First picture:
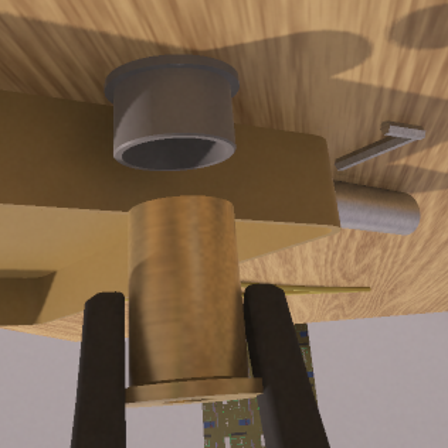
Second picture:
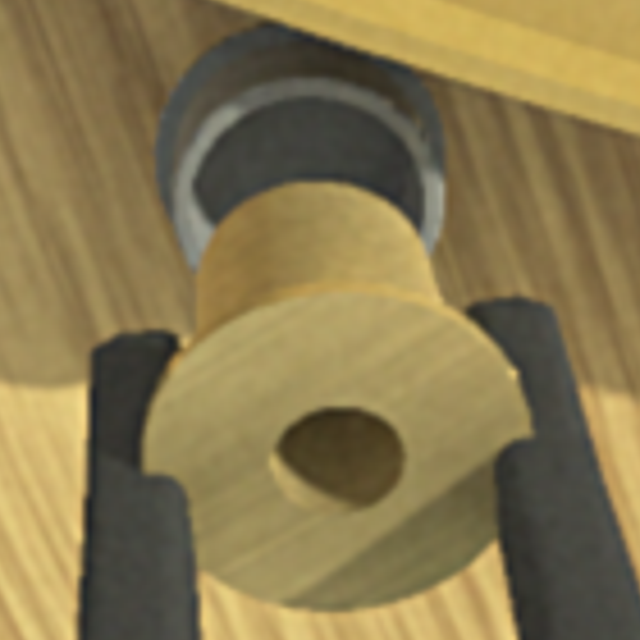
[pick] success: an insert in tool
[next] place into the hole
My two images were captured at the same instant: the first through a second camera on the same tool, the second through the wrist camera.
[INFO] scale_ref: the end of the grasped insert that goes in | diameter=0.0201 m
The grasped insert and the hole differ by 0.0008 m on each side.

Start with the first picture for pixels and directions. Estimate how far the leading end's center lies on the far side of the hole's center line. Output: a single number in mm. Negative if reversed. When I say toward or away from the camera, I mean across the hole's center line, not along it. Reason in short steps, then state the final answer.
The first picture: leading end at [181, 211], hole at [175, 154]
The second picture: leading end at [313, 288], hole at [308, 206]
Let g be the gap along the axis, d the offset away from the first picture's camera, and s the offset to the right in the first picture
s ≈ 0.7 mm
In the first picture it looks 10.3 mm out along the axis: 0.96 g + 0.28 d = 10.3
In the second picture it looks 7.1 mm out along the axis: 0.34 g - 0.94 d + 0.03 s = 7.1
Solving: g = 11.7 mm, d = -3.3 mm
So: -3.3
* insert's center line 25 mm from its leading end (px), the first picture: [188, 365]
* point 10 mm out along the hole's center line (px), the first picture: [177, 205]
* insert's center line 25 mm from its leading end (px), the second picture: [334, 428]
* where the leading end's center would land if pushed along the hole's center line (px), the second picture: [306, 240]
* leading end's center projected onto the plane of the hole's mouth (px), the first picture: [178, 149]
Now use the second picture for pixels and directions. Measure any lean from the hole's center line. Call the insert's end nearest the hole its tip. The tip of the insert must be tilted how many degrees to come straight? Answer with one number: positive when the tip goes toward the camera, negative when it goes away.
-2°
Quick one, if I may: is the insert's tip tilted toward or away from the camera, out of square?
Toward
